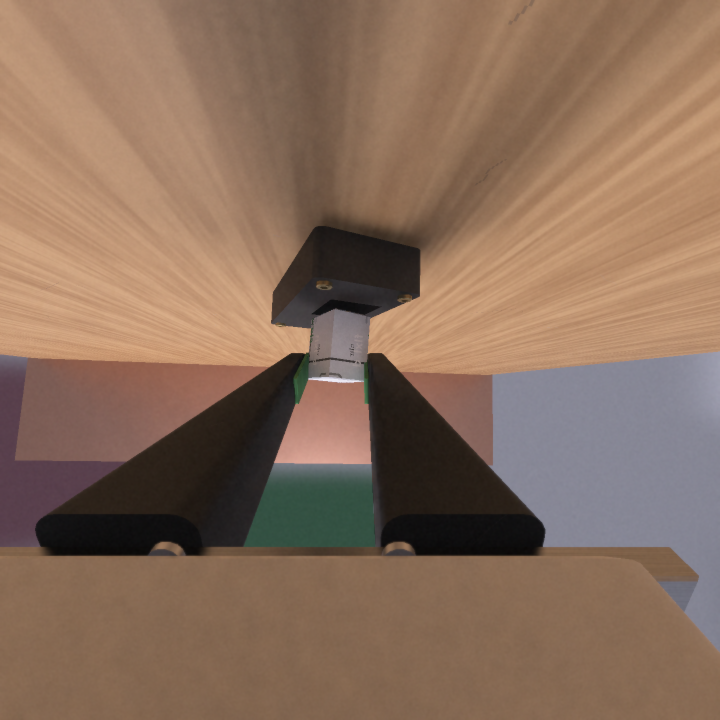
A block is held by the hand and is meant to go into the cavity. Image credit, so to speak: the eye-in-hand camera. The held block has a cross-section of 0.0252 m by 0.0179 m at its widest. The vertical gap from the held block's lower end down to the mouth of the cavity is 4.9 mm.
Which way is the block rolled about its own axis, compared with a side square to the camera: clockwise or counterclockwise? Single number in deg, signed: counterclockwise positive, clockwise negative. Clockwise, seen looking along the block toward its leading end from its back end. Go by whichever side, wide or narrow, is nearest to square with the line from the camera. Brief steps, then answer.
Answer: Across its leading end, its midline runs from (323, 313) to (355, 320)
Square to the camera, that would run from (322, 315) to (357, 318)
So it's rolled about 26° clockwise
=> -26

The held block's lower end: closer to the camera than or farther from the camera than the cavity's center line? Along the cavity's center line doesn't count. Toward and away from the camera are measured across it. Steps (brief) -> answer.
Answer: Leading end at (340, 317), cavity at (344, 310)
Gap along the axis ≈ 4.9 mm
Pushed straight in, it lands at (340, 307)
Its miss has a component of 3.5 px closer to the camera
Scale that way ≈ 0.51 px/mm
Offset = 3.5 / 0.51 = 6.9 mm
=> Closer

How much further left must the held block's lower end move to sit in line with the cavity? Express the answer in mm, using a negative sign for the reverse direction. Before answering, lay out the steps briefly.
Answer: Leading end at (340, 317), cavity at (344, 310)
Gap along the axis ≈ 4.9 mm
Pushed straight in, it lands at (340, 307)
Its miss has a component of 4.0 px left
Scale that way ≈ 2.08 px/mm
Offset = 4.0 / 2.08 = 1.9 mm
=> -1.9

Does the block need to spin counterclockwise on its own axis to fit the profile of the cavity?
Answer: Yes

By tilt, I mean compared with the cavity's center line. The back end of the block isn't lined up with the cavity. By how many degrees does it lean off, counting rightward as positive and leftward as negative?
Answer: -3°

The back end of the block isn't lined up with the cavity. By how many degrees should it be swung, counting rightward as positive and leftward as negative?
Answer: +3°

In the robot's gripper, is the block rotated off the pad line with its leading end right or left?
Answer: Right

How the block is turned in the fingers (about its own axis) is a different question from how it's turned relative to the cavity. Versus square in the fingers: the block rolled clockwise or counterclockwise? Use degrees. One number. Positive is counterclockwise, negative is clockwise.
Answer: -31
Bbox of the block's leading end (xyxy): [313, 308, 368, 324]
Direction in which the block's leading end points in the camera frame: [0.08, -0.99, 0.12]
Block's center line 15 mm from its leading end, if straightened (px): (338, 348)
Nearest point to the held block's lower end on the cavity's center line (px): (343, 320)
